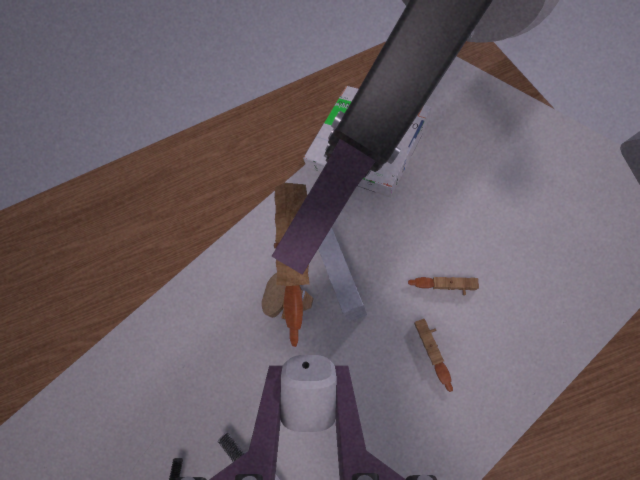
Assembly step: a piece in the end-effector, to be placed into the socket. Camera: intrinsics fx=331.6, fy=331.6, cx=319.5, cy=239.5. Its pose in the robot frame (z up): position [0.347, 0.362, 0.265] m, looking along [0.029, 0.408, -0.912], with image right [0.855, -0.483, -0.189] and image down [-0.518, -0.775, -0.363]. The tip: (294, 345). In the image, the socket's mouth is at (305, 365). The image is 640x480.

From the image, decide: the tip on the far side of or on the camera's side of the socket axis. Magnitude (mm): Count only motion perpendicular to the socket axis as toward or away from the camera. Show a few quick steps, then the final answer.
Tip at (294, 345), socket at (305, 365)
Gap along the axis ≈ 7.7 mm
Pushed straight in, it lands at (294, 367)
Its miss has a component of 2.3 px towards the camera
Scale that way ≈ 1.4 px/mm
Offset = 2.3 / 1.4 = 1.6 mm
So: camera's side, 1.6 mm
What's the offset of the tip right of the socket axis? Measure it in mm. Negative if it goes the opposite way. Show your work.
Tip at (294, 345), socket at (305, 365)
Gap along the axis ≈ 7.7 mm
Pushed straight in, it lands at (294, 367)
Its miss has a component of 11.8 px left
Scale that way ≈ 2.91 px/mm
Offset = 11.8 / 2.91 = 4.1 mm
So: -4.1
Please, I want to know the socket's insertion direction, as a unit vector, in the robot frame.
[-0.53, -0.72, -0.45]
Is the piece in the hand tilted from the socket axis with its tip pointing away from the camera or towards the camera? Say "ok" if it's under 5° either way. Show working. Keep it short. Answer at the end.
If it were straight, the piece would be seen about 66° from end-on
It's seen about 75° from end-on
Its rear end leans 75 - 66 = 9° away from the camera, so its tip points towards the camera
So: towards
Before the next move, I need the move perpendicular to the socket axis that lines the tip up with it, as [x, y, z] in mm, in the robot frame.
[3.5, -1.1, -2.4]
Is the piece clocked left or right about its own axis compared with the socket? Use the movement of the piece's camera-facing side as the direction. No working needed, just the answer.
right
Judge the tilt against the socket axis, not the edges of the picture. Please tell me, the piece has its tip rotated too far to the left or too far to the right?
Too far to the right.
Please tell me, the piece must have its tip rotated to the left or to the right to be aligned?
To the left.
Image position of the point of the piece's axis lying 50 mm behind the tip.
(290, 199)
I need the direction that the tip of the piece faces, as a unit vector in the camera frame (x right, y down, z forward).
[0.03, 1.00, -0.05]
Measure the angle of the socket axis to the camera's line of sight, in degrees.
63°
